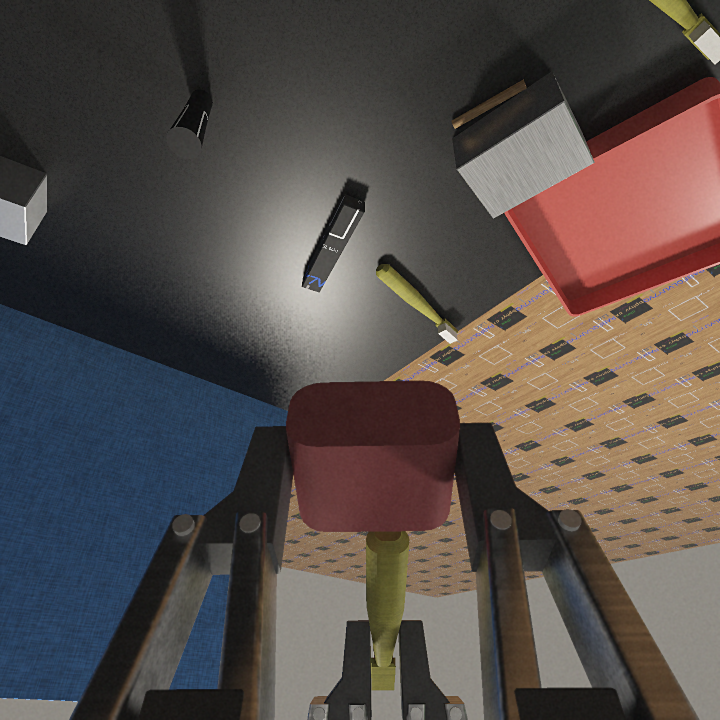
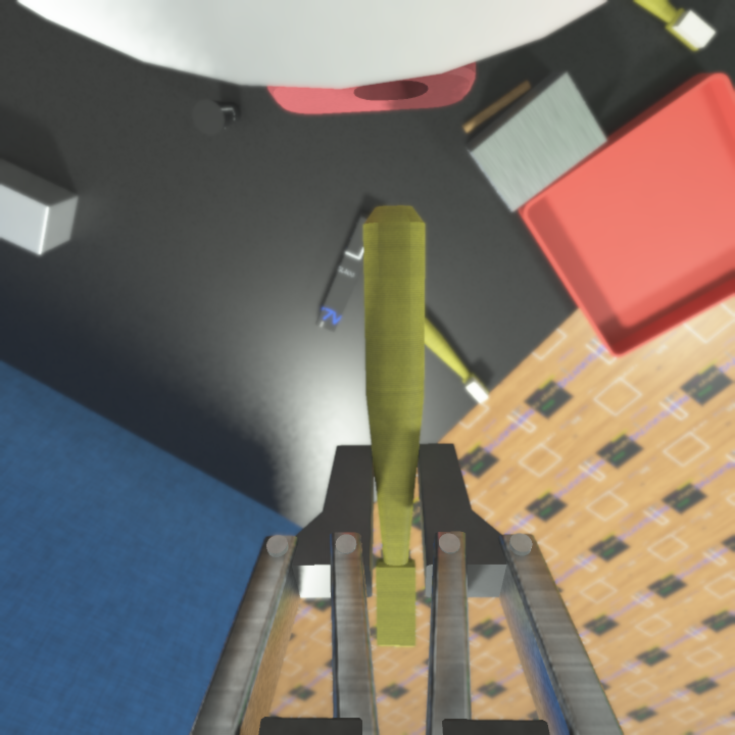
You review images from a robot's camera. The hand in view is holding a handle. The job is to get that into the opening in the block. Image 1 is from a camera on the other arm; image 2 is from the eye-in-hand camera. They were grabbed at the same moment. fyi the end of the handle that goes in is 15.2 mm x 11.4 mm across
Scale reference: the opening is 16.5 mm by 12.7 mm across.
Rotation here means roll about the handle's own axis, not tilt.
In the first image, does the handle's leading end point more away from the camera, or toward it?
toward
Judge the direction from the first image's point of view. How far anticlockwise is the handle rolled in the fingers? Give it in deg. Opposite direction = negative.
0
